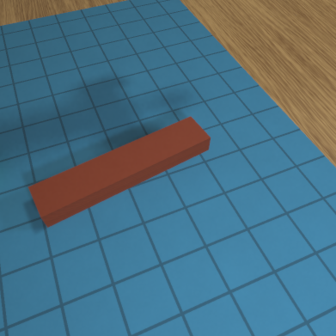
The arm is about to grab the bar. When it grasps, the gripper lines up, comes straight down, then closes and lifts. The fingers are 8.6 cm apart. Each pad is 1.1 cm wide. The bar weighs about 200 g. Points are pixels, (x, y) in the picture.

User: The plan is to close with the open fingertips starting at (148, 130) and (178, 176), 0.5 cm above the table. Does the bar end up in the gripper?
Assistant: Yes.
